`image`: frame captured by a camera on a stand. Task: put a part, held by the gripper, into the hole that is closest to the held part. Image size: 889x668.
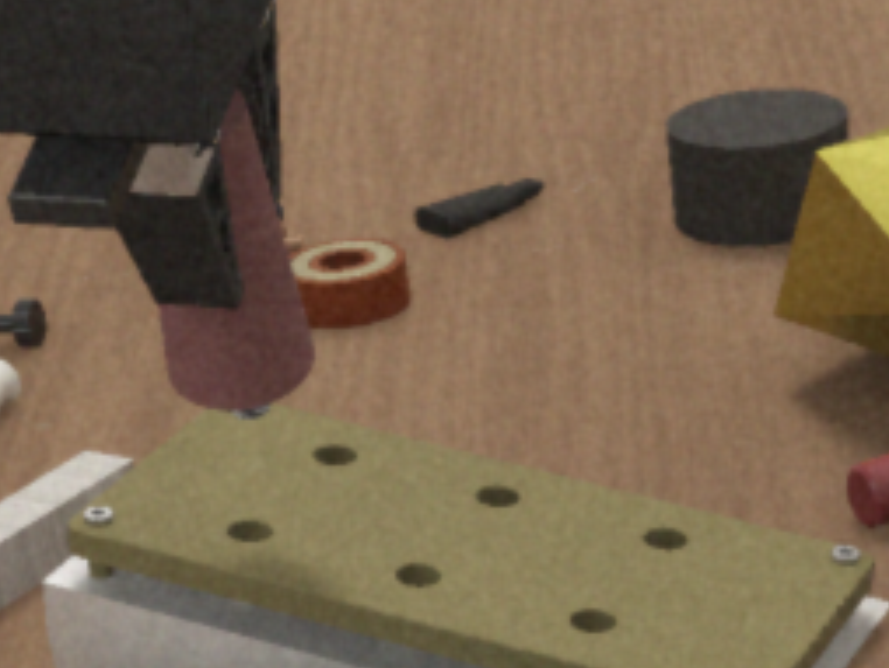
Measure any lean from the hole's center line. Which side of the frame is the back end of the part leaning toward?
Left
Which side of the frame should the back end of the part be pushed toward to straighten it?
Right
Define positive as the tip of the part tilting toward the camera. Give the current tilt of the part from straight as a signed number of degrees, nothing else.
-15
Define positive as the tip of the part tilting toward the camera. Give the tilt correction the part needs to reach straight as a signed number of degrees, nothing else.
15
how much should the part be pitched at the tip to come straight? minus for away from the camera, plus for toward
+15°
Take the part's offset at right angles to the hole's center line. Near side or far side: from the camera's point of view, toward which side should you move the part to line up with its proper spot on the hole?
Near side
